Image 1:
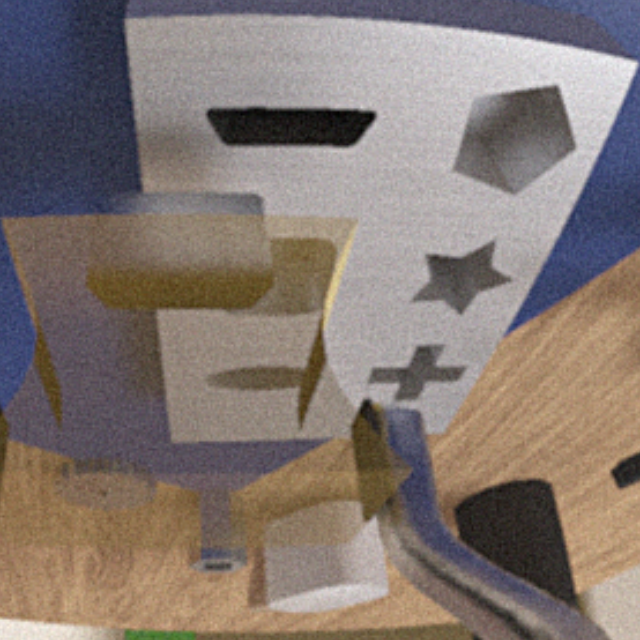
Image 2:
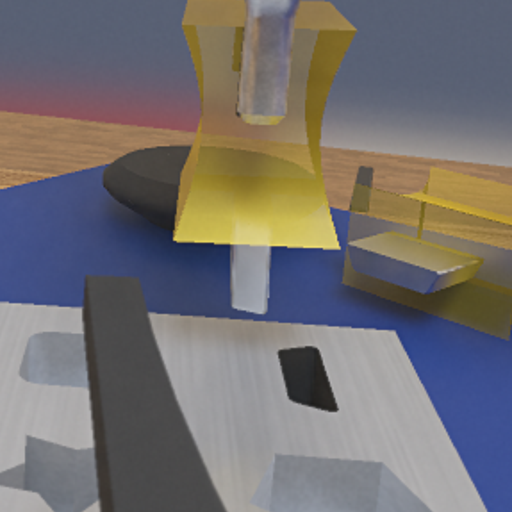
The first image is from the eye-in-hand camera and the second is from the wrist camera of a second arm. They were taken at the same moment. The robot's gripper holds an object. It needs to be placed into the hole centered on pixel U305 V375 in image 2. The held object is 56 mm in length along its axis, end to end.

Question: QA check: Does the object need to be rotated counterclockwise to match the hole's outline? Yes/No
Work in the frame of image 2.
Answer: Yes
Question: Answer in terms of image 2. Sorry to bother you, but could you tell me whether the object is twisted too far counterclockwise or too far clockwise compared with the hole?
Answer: Clockwise
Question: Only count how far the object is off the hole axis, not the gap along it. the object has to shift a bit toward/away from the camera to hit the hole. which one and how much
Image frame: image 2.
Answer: toward, 18.6 mm
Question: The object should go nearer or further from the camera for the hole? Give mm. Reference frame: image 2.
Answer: Nearer, 18.6 mm.
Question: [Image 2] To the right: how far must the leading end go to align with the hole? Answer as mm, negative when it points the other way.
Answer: 12.8
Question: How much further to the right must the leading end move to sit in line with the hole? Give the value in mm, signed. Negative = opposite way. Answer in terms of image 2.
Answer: 12.8
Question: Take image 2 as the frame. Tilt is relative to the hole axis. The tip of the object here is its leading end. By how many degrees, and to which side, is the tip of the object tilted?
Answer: 2.0° to the right
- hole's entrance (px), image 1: (291, 127)
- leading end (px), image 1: (179, 205)
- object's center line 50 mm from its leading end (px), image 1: (180, 474)
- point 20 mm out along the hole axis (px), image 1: (308, 199)
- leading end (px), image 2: (247, 290)
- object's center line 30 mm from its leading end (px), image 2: (255, 145)
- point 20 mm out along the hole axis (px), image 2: (316, 274)
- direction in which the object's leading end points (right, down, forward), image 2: [-0.02, 0.97, 0.26]
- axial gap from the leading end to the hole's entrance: 9.1 mm
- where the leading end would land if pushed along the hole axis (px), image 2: (243, 332)
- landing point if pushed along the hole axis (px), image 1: (179, 174)
